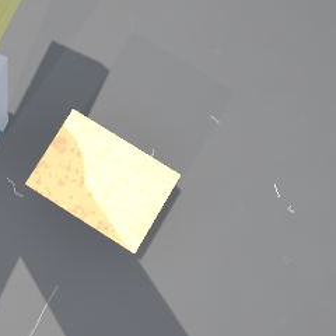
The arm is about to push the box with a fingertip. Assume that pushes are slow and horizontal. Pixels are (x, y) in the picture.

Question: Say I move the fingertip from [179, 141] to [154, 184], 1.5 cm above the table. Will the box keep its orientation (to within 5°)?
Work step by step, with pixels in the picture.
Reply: In the picture, it goes mostly down.
The center of mass is at [103, 181].
The push's line passes right of the center of mass.
Pushing down, right of the center of mass, turns it clockwise.
Answer: No.
